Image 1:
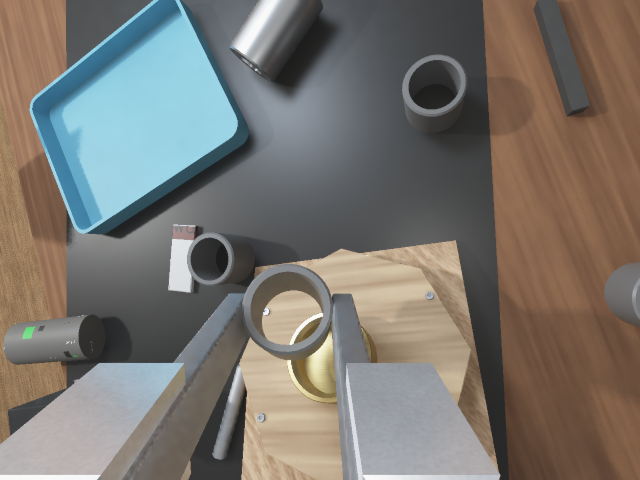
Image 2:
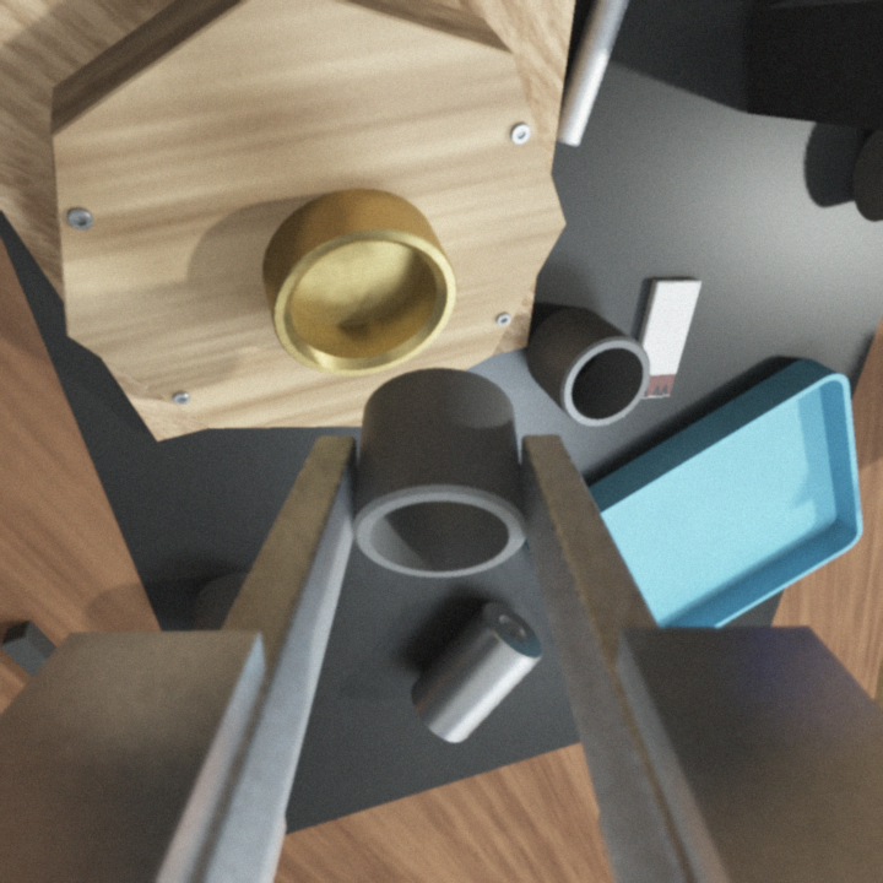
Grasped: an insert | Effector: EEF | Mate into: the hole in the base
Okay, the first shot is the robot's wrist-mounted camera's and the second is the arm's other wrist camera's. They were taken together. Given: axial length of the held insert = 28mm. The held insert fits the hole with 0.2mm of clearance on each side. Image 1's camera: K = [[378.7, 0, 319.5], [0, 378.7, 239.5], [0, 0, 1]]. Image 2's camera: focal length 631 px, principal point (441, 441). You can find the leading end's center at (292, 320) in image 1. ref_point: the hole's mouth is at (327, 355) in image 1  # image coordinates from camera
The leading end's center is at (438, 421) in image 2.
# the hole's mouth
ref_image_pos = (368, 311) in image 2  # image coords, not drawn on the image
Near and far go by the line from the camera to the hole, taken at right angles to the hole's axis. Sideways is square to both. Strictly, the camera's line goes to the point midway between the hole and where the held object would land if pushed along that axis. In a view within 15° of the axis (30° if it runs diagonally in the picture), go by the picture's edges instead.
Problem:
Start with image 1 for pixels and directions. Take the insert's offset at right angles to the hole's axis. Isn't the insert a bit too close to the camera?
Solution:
No
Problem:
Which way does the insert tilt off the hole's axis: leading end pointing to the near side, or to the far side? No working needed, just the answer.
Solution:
far side
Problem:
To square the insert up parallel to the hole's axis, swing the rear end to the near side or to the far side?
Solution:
far side
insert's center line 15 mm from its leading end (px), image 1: (289, 313)
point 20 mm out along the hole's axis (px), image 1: (314, 348)
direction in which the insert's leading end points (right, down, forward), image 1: [0.00, 0.36, 0.93]
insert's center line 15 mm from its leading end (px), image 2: (439, 479)
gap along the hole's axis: 2.6 cm
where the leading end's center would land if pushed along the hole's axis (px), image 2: (405, 338)
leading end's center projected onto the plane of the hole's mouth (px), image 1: (312, 332)
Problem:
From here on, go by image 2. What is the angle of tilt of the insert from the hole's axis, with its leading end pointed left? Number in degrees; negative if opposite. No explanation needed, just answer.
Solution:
-16
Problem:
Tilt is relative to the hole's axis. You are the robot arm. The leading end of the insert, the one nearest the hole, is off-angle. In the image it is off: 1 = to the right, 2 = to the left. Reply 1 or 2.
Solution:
1
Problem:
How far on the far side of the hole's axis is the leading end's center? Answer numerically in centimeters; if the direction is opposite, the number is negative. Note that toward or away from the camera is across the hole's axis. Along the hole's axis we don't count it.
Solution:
1.2
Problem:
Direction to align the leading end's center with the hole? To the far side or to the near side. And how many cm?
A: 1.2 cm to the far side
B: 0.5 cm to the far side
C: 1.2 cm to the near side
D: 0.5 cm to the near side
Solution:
C
